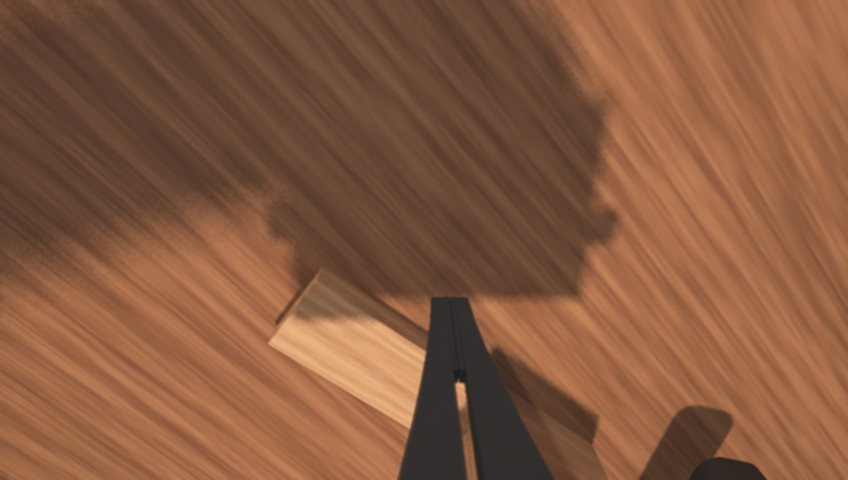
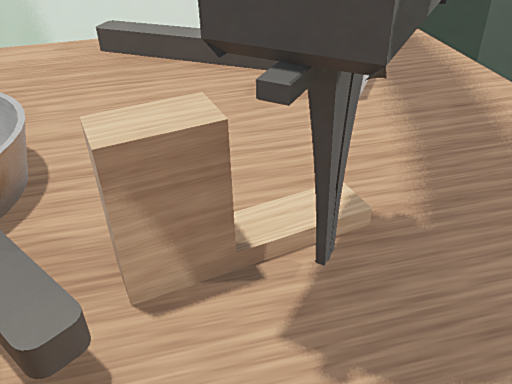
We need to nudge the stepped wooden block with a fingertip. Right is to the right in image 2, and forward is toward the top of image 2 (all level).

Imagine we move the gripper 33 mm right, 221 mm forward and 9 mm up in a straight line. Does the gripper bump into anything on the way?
Yes.
